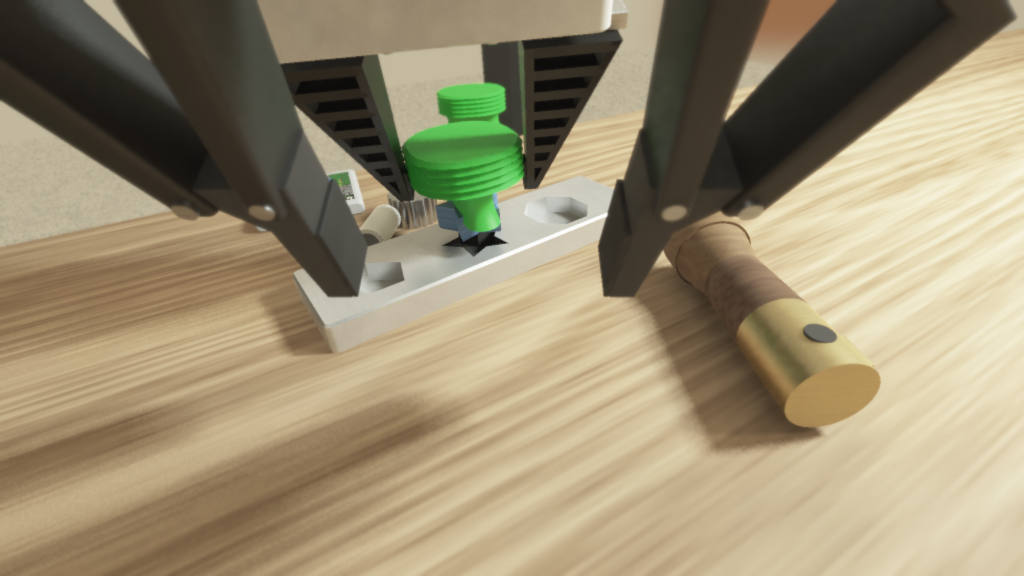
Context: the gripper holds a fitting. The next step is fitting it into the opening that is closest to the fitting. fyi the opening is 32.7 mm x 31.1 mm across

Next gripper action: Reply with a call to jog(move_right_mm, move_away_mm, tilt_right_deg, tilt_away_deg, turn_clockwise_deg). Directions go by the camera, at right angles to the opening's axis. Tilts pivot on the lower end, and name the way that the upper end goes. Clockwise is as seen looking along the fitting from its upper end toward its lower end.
jog(0.7, -7.0, 2, 2, -13)
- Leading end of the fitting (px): (473, 224)
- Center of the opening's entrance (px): (475, 239)
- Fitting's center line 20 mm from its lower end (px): (467, 187)
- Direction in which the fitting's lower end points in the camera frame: [0.08, 0.80, 0.60]
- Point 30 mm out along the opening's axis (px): (470, 180)
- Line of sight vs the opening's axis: 61.7 deg
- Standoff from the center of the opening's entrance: 4 mm
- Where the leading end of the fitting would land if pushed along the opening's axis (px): (473, 232)
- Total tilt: 3.0 deg
